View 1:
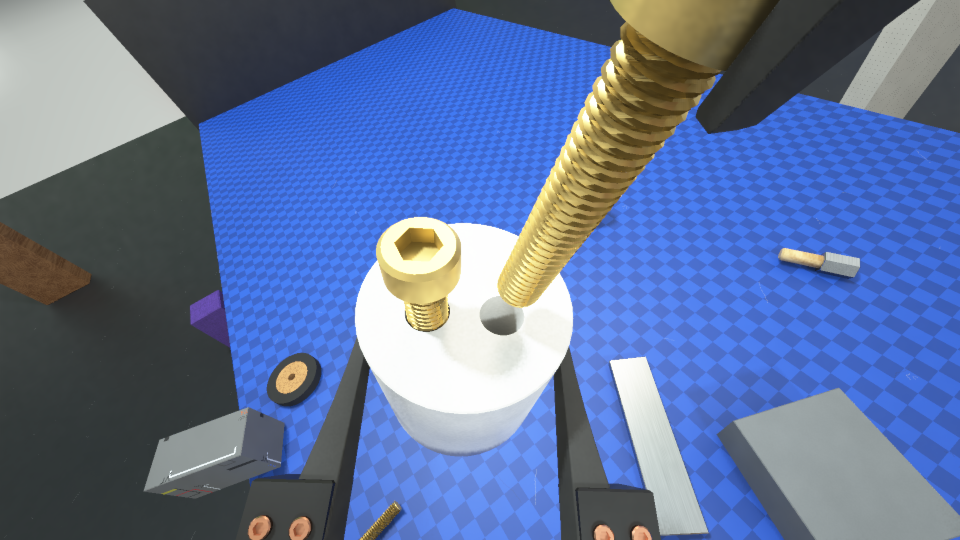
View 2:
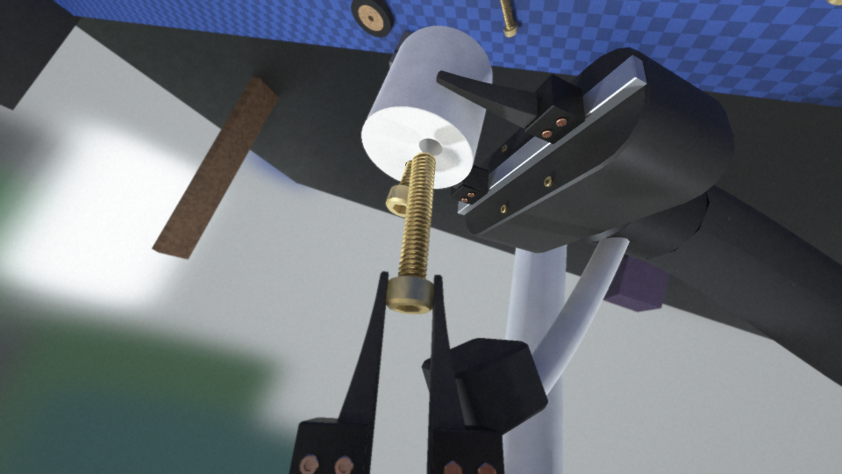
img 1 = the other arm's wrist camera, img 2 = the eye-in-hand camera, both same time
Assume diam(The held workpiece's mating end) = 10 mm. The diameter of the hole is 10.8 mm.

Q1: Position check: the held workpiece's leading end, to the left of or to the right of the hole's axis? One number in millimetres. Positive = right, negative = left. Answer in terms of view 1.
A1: +2.1

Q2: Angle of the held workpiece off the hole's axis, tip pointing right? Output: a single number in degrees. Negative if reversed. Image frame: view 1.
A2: -9

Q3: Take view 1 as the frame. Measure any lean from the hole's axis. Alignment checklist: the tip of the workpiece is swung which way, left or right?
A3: left

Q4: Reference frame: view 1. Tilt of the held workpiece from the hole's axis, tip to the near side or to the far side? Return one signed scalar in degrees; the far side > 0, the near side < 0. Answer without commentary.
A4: +6

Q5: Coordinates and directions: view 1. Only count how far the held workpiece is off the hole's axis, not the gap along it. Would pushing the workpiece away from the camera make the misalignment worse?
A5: Yes

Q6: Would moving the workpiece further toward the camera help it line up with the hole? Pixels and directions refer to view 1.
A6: Yes
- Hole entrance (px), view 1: (501, 314)
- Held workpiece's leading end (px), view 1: (518, 287)
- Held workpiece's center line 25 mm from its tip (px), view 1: (560, 221)
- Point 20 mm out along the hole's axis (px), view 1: (513, 264)
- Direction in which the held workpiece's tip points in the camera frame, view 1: [-0.17, 0.46, 0.87]
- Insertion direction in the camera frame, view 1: [-0.06, 0.59, 0.80]
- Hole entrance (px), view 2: (430, 147)
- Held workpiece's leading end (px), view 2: (424, 159)
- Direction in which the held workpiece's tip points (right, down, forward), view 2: [0.08, -0.88, 0.47]
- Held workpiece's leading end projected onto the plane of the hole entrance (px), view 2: (429, 142)
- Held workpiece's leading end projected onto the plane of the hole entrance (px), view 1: (512, 309)

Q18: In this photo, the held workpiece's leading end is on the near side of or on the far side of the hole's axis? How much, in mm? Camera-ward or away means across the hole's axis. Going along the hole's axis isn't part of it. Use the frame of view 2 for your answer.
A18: 2.8 mm to the near side
